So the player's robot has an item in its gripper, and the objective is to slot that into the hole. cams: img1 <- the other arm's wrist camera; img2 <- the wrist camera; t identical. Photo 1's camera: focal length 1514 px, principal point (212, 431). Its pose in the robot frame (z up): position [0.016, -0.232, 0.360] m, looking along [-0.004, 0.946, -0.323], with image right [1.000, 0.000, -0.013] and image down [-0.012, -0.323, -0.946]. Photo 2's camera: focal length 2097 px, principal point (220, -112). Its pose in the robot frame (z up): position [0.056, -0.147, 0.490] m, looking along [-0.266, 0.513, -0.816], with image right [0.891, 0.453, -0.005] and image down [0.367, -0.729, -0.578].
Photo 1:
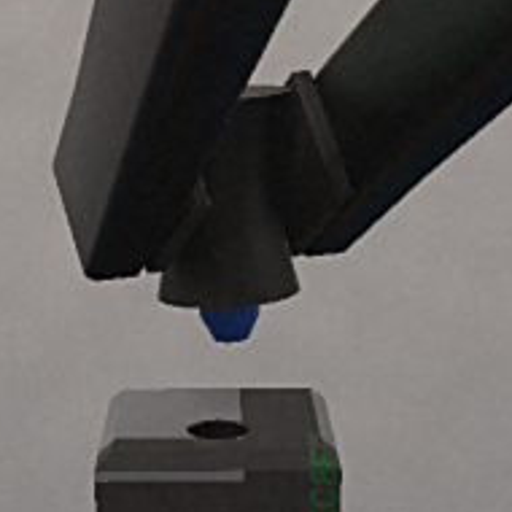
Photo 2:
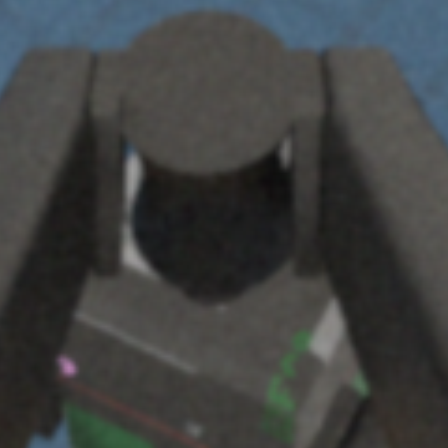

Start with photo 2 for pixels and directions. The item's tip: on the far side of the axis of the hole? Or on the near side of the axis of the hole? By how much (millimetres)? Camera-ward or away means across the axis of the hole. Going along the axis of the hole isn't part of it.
Near side, 2 mm
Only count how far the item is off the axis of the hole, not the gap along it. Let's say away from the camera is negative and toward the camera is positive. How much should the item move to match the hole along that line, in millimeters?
-2 mm
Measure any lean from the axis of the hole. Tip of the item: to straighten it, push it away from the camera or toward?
Away
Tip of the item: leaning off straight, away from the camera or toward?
Toward
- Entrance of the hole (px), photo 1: (218, 429)
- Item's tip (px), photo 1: (231, 338)
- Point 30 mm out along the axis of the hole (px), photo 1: (215, 160)
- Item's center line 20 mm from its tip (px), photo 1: (220, 153)
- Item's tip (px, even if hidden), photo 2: (218, 243)
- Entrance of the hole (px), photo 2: (213, 272)
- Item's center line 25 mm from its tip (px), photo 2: (205, 97)
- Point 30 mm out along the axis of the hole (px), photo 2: (213, 115)
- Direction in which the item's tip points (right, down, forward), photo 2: [0.04, 0.61, 0.79]
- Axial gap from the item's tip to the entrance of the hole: 11 mm
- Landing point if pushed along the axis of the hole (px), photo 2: (218, 295)
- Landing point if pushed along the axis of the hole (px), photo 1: (232, 434)
